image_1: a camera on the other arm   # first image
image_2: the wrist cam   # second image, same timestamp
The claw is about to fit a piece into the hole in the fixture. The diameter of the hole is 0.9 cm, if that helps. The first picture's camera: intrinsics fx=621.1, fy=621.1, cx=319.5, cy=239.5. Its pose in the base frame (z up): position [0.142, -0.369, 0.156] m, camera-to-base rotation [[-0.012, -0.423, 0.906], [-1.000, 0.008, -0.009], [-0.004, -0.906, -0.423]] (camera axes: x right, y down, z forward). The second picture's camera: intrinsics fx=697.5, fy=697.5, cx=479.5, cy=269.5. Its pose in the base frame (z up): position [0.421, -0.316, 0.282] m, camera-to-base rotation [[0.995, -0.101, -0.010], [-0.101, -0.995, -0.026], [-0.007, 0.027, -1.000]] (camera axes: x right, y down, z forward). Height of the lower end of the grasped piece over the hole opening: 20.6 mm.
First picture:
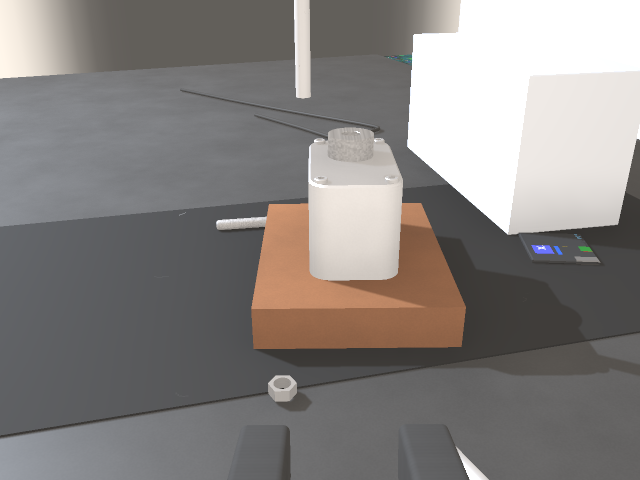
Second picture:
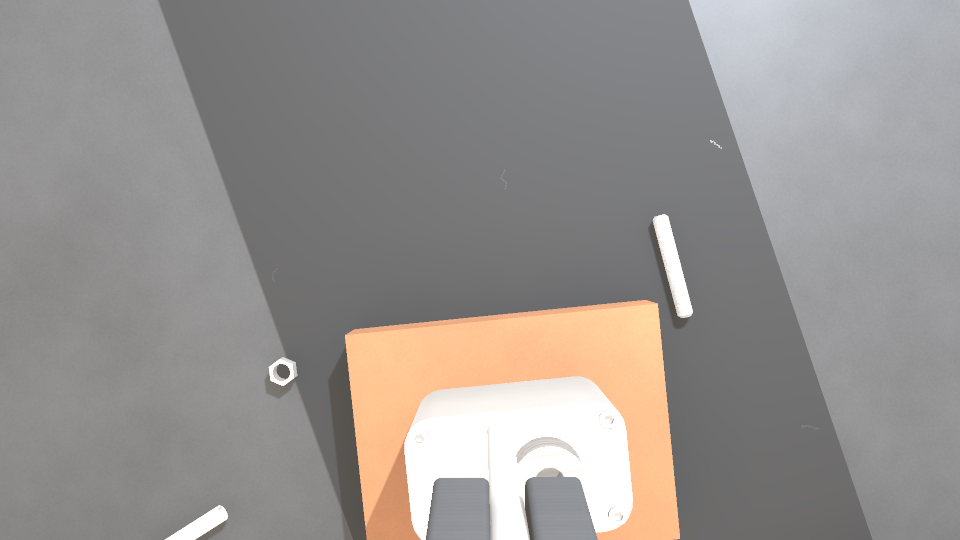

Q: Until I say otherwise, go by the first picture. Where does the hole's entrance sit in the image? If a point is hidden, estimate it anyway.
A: x=350, y=133
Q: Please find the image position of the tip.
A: x=303, y=96
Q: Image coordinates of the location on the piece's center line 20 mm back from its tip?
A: x=302, y=50
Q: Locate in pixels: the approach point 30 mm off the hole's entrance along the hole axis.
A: x=352, y=69
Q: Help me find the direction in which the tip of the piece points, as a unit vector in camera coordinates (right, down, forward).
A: [0.01, 0.91, 0.42]
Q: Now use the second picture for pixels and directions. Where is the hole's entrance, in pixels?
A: x=550, y=483
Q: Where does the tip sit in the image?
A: x=499, y=431
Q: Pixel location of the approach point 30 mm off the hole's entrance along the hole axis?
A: x=561, y=522
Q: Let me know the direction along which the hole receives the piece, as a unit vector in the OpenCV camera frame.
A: [0.01, -0.03, 1.00]
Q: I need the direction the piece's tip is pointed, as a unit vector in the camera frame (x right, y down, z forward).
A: [0.00, -0.02, 1.00]
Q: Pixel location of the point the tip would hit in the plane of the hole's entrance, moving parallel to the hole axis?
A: x=498, y=413
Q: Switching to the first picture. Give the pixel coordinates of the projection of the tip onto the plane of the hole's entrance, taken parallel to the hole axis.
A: x=304, y=141
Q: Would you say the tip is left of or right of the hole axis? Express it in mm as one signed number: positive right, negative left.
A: -22.0
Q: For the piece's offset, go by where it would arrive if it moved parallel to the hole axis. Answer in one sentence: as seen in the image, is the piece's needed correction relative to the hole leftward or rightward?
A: Its needed correction is rightward.
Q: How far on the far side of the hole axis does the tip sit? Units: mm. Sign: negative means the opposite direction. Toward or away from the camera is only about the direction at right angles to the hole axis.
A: -13.9
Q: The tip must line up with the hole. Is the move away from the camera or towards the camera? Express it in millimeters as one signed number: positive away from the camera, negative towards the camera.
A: 13.9
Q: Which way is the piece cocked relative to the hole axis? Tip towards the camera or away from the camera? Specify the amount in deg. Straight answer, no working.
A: 0 deg
